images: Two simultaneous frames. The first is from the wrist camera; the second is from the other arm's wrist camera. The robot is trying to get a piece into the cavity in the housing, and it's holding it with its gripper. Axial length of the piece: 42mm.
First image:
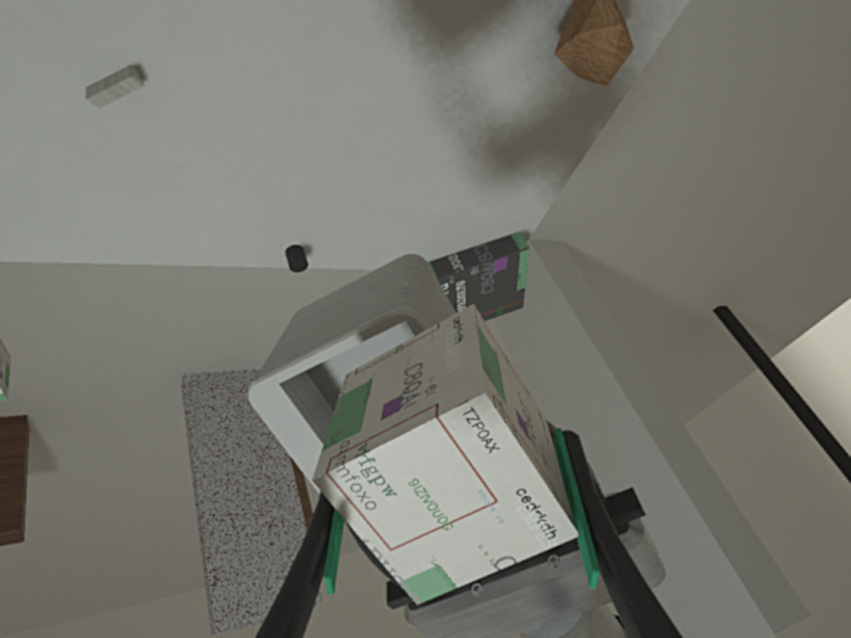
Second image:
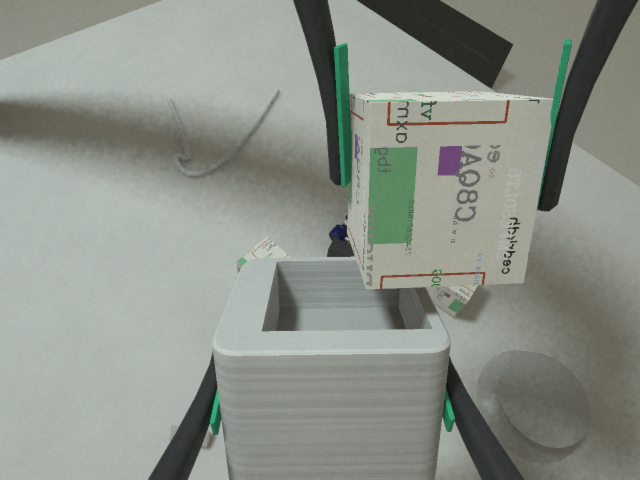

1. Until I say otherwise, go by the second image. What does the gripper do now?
Twist the piece 3° clockwise, as seen from its tail end. Shift the piece 22.0 mm left and 4.0 mm to the near side. Then guide it straight in.
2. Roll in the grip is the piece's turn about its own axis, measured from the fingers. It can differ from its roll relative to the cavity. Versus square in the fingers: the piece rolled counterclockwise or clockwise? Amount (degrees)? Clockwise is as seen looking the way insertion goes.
29° counterclockwise
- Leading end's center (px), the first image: (446, 396)
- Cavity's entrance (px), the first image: (378, 410)
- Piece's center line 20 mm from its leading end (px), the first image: (447, 441)
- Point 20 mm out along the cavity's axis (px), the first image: (370, 452)
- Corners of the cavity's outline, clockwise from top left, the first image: (278, 383), (405, 320), (475, 435), (354, 487)
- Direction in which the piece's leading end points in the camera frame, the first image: [0.03, -0.40, 0.92]
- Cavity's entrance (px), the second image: (342, 289)
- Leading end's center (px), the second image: (422, 255)
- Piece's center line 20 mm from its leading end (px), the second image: (428, 184)
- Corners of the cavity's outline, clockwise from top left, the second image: (276, 261), (401, 259), (432, 328), (261, 331)
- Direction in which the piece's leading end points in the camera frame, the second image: [0.01, 0.93, 0.36]
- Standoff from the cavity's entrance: 10.3 mm
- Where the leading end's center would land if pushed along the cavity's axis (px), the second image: (420, 288)
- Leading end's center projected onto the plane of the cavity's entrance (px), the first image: (446, 376)
